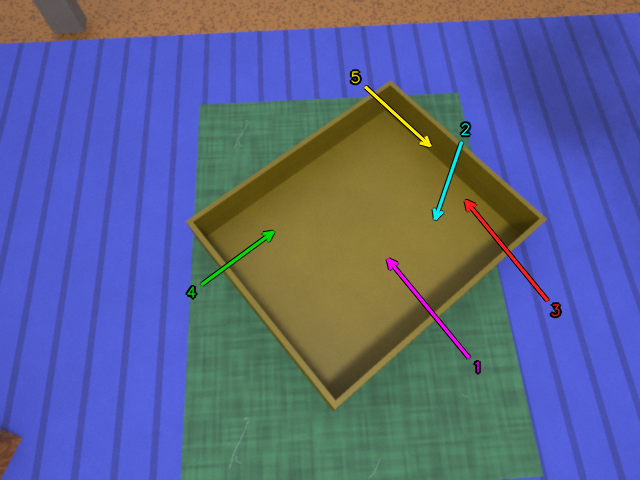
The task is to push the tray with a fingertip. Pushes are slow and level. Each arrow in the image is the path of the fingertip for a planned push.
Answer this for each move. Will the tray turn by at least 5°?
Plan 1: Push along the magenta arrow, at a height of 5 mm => No.
